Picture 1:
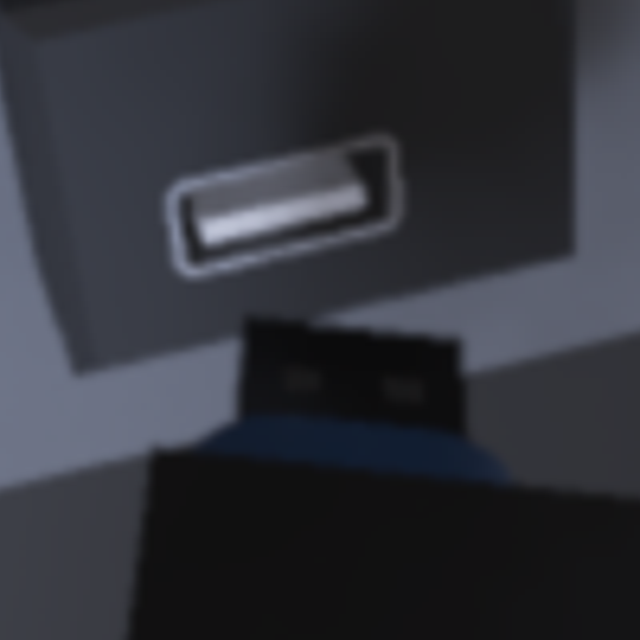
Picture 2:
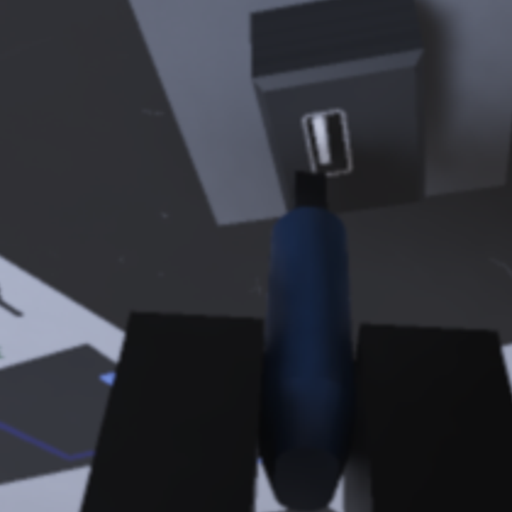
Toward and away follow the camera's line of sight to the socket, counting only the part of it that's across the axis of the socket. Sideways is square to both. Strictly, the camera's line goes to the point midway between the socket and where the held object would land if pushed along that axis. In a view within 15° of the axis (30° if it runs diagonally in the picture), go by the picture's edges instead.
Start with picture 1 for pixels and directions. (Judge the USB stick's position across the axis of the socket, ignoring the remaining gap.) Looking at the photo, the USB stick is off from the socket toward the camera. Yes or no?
No
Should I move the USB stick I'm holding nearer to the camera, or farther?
I should move it nearer.
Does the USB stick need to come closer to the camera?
Yes.
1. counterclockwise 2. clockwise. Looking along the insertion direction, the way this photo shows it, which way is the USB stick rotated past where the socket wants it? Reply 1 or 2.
2
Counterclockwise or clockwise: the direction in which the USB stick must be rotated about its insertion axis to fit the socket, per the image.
counterclockwise
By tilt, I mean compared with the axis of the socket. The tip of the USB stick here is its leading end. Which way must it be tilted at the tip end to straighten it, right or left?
left
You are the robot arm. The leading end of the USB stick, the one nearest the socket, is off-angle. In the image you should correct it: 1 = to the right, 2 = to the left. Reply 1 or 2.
2
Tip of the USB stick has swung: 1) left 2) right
2
